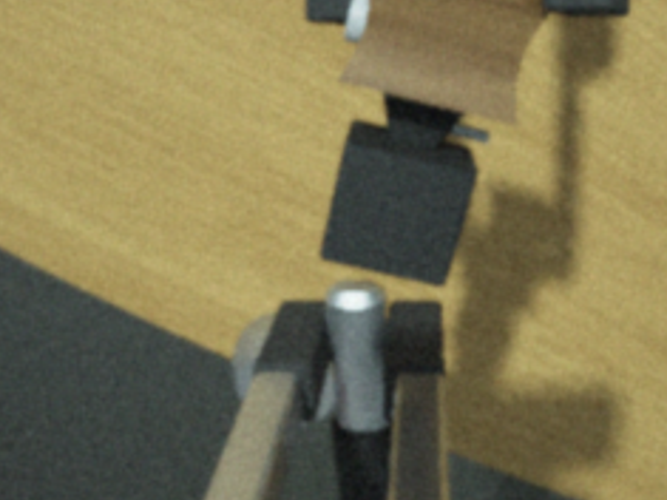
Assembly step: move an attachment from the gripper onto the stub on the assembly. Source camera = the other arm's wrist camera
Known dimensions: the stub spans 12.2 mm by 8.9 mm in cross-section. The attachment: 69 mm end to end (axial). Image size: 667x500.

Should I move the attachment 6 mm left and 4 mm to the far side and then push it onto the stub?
Not yet. Swing the attachment's tail end 15° left and 7° to the near side, pivoting on its leading end. Then make that move, and guide it straight on.
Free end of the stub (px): (355, 286)
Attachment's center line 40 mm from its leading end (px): (440, 39)
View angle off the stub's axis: 57°
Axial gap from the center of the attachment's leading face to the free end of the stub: 9 mm
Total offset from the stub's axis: 7 mm
